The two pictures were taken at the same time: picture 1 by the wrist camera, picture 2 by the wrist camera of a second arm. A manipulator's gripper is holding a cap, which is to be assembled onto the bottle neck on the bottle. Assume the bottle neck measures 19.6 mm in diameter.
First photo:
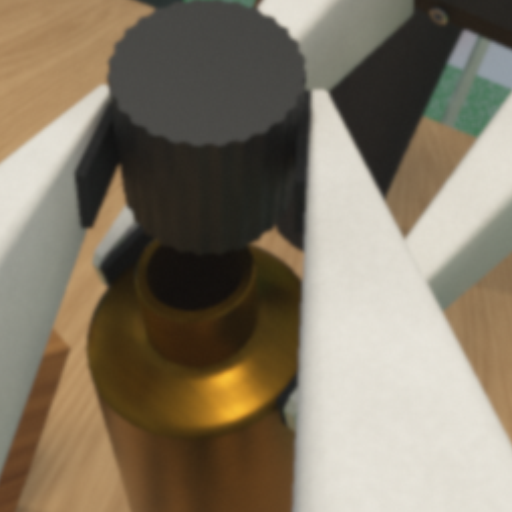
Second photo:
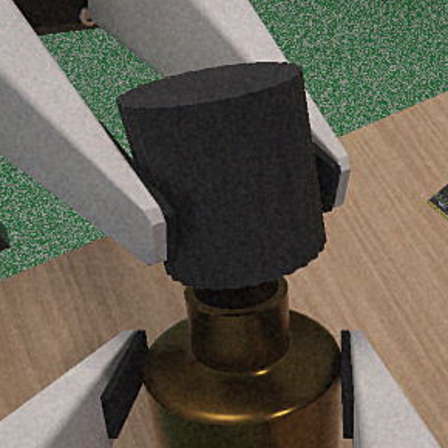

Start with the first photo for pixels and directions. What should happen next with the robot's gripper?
Tilt the cap's back end 2.6° left and 7.9° away from the camera, pivoting on its leading end. Shift the cap 3.8 mm left and 8.0 mm toward the camera. Then slide it straight on.
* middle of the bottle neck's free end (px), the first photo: (195, 268)
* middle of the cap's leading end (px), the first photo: (209, 179)
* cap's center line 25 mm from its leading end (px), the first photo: (208, 75)
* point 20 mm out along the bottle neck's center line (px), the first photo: (185, 185)
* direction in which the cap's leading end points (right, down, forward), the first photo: [-0.08, 0.67, 0.74]
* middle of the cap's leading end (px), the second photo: (246, 250)
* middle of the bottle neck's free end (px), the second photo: (236, 286)
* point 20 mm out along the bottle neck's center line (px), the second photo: (227, 185)
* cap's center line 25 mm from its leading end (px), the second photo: (212, 96)
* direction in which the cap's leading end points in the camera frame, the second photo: [0.13, 0.83, 0.53]
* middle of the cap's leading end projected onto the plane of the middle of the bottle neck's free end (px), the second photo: (250, 309)
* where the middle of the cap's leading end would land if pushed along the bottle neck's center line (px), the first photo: (214, 227)
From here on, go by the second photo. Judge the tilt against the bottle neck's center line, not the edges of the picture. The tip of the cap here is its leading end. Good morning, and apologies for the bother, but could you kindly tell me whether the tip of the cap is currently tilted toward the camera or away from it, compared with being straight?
Toward
